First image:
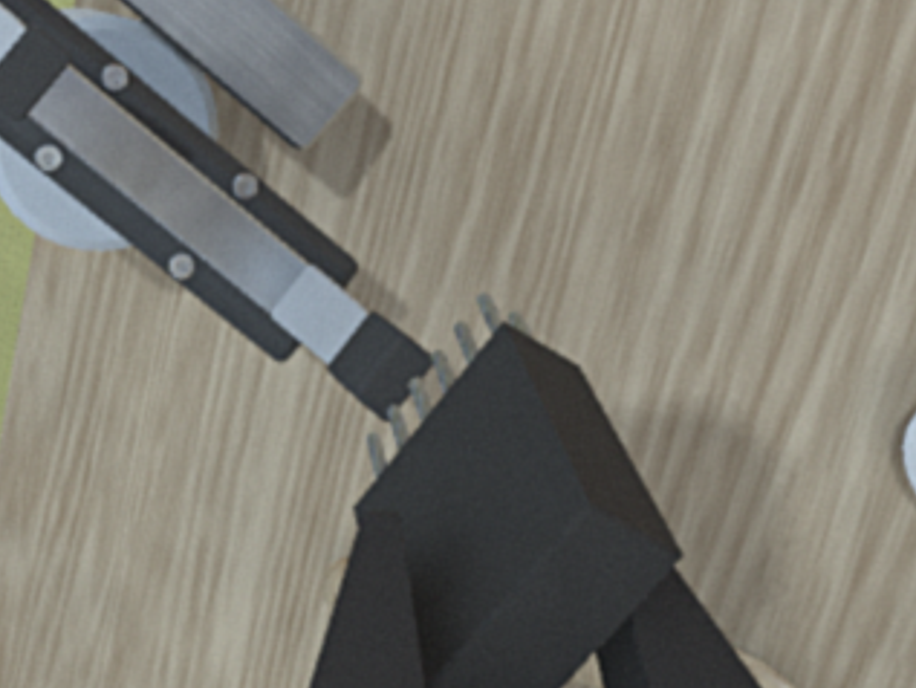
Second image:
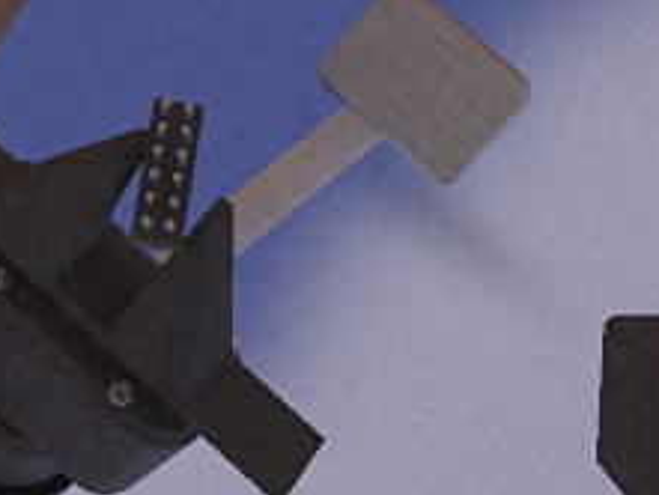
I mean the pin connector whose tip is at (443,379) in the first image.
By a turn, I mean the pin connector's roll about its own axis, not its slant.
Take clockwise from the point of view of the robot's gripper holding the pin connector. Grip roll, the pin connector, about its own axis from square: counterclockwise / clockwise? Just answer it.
Clockwise
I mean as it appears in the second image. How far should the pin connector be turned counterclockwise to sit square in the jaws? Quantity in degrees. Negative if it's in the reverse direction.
-32
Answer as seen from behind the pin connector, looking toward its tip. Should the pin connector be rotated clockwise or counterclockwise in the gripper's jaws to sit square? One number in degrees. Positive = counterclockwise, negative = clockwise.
+32
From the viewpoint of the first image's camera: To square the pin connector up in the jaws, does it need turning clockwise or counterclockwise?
Counterclockwise
